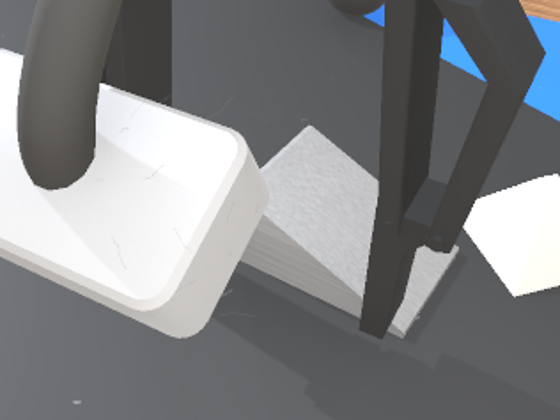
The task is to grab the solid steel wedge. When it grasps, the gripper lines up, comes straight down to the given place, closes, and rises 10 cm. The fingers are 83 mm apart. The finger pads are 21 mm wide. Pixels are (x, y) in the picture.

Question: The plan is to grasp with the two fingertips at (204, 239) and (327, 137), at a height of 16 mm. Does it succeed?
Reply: Yes
